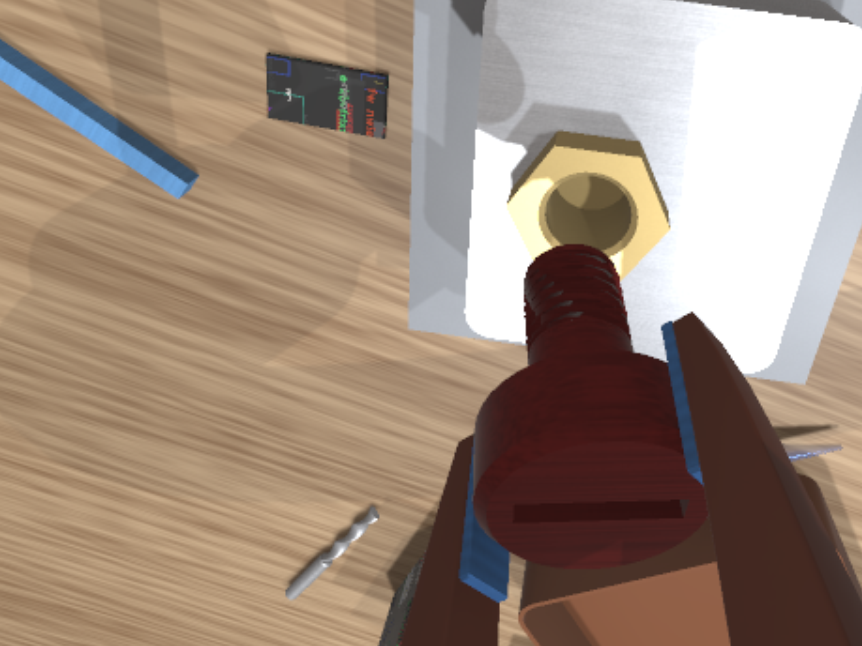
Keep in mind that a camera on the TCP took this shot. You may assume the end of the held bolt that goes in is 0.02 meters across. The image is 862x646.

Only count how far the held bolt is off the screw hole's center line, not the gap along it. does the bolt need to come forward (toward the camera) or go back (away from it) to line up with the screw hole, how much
back, 1.8 mm
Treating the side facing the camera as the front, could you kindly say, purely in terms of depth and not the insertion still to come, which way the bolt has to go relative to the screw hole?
Toward the back
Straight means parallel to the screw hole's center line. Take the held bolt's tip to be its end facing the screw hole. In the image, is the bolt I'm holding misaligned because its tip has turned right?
No
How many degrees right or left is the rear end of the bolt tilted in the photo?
9° right.
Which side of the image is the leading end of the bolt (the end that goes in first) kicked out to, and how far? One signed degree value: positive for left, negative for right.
9°
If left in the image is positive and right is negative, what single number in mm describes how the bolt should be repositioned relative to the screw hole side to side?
-2.4 mm
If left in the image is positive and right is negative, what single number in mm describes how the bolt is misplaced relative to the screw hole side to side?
+2.4 mm
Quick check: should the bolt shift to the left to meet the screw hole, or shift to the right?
It should shift to the right.
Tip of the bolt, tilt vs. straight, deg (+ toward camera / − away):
9°
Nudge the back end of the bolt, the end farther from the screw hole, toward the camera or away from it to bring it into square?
Toward the camera
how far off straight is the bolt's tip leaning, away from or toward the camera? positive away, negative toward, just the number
-9°
